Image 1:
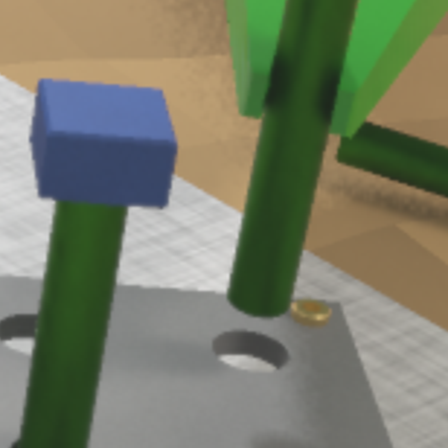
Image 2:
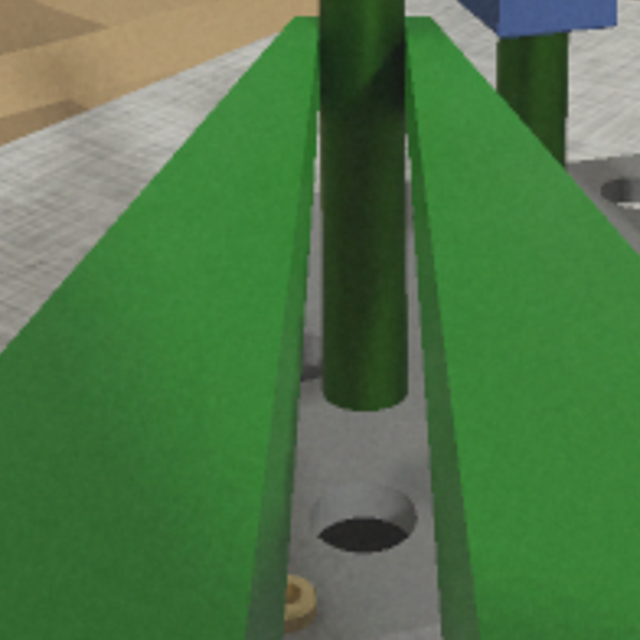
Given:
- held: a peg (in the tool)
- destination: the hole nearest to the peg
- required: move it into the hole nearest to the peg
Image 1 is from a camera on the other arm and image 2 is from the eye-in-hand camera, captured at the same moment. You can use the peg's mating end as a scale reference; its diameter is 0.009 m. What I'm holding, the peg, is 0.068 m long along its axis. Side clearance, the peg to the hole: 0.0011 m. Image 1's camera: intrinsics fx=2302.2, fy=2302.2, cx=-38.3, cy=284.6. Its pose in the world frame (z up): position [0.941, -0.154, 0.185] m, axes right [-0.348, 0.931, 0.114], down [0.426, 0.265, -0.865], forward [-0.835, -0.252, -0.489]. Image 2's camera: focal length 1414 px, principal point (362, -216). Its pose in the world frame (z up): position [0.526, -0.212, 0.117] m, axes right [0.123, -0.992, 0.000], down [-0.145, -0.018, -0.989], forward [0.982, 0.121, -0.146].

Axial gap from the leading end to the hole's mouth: 11.0 mm
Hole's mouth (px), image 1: (250, 350)
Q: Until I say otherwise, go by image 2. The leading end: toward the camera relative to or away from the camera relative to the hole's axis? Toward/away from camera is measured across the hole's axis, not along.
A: Away
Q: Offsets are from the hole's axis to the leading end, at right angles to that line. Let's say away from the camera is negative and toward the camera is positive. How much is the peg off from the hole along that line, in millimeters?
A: -4.7 mm
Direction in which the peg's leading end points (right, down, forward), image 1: [-0.10, 0.81, 0.58]
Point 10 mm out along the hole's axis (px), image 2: (363, 426)
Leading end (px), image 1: (258, 298)
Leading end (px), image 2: (365, 391)
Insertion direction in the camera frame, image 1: [-0.11, 0.86, 0.49]
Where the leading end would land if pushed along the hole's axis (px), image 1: (244, 366)
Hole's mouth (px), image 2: (363, 516)
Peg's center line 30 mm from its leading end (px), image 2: (362, 107)
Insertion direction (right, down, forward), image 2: [0.00, 0.99, 0.15]
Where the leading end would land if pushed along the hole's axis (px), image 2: (365, 487)
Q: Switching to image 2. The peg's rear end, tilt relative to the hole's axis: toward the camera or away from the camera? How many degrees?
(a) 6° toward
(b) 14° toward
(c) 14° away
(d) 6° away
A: d
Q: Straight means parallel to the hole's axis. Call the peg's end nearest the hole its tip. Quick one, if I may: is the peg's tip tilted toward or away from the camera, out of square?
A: Toward
